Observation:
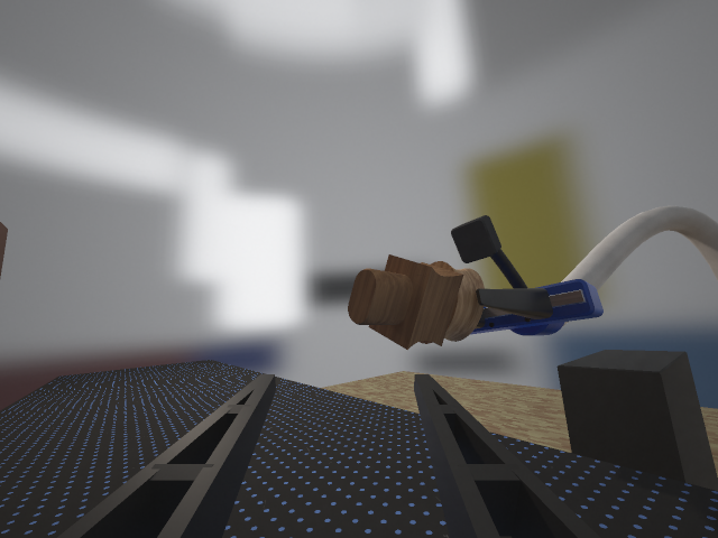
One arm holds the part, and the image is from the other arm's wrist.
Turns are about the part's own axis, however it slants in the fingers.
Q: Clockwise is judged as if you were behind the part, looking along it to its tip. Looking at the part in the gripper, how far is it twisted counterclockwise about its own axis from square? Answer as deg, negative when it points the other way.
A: 31

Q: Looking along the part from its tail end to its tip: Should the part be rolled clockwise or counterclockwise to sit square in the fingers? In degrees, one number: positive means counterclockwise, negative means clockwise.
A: -31

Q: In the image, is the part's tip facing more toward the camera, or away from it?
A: toward
